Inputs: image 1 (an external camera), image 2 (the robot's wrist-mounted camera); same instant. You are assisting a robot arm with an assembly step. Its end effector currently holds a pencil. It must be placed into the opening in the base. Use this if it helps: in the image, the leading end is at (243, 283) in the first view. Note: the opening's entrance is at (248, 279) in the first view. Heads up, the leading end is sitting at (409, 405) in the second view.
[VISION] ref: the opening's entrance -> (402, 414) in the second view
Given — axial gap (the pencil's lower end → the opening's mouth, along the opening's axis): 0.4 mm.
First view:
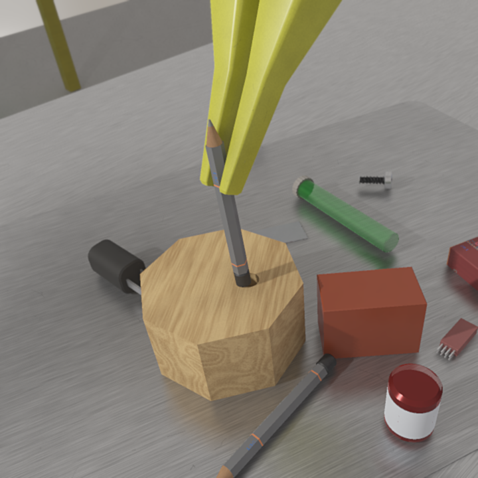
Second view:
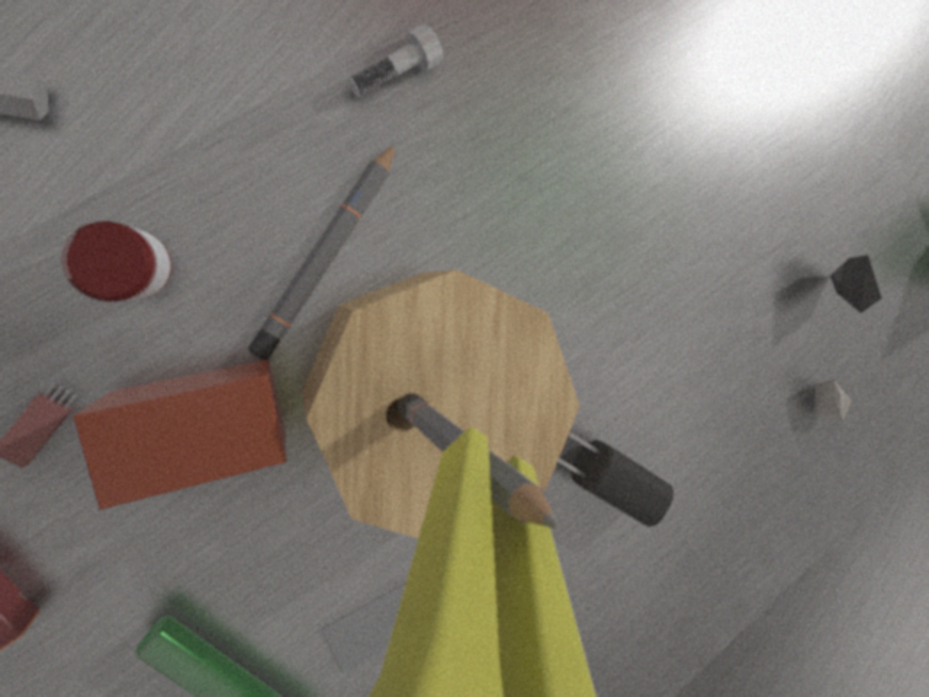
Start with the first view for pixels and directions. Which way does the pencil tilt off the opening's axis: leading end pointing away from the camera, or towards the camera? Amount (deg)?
2 deg towards
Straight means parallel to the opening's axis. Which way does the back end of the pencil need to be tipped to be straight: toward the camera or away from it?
The back end needs to be tipped toward the camera.
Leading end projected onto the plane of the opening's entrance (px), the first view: (243, 283)
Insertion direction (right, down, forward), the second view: [-0.32, -0.09, 0.94]
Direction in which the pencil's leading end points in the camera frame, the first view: [0.16, 0.80, 0.58]
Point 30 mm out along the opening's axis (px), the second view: (422, 436)
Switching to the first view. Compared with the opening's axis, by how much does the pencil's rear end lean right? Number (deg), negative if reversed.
-3
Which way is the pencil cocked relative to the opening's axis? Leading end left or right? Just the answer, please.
Right
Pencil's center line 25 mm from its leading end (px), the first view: (236, 249)
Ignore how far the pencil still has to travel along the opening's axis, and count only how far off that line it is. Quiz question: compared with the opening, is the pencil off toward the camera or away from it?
Toward it
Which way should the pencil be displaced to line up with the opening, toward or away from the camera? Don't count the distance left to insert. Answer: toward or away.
away
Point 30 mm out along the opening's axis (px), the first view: (243, 240)
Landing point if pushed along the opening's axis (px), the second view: (409, 404)
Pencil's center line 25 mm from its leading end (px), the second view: (431, 422)
